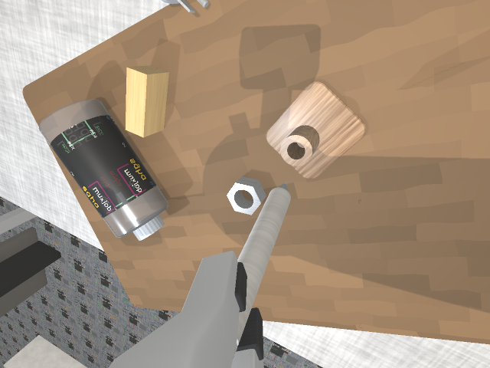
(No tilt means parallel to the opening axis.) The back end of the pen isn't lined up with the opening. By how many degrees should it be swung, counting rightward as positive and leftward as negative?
-3°
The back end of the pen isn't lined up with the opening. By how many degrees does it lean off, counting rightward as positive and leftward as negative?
+3°
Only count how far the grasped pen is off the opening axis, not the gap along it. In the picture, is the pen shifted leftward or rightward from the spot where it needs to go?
It's shifted rightward.
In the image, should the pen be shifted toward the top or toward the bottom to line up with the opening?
Toward the top
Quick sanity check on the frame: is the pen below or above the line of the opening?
Below
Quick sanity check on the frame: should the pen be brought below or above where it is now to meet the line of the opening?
Above
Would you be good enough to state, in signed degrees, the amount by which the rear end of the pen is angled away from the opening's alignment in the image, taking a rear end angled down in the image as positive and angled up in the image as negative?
+8°
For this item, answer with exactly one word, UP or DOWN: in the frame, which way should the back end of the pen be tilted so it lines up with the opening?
UP
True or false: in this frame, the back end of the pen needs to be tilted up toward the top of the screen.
True
